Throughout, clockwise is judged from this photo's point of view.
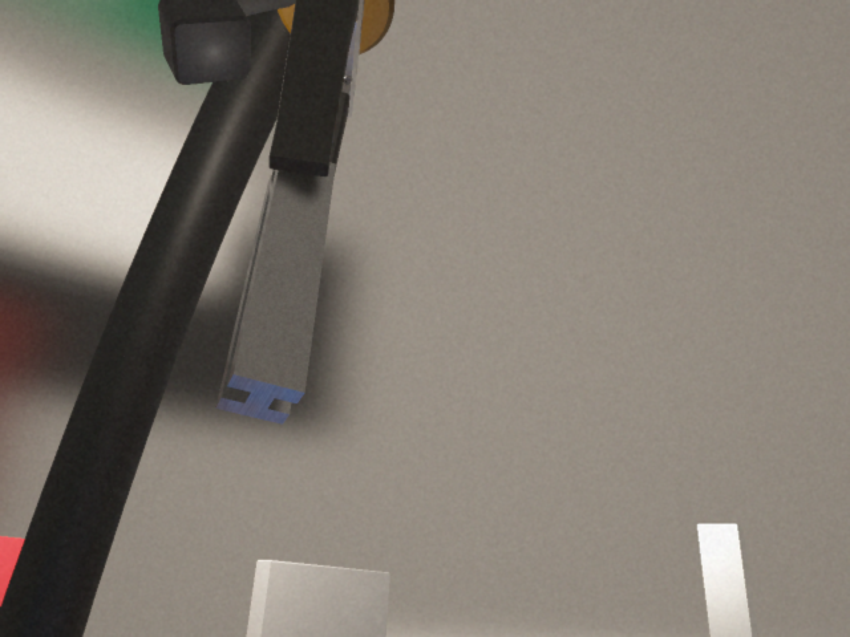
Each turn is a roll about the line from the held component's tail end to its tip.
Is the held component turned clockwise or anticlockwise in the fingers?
clockwise
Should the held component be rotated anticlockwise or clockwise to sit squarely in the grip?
anticlockwise
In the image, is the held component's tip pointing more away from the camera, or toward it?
toward
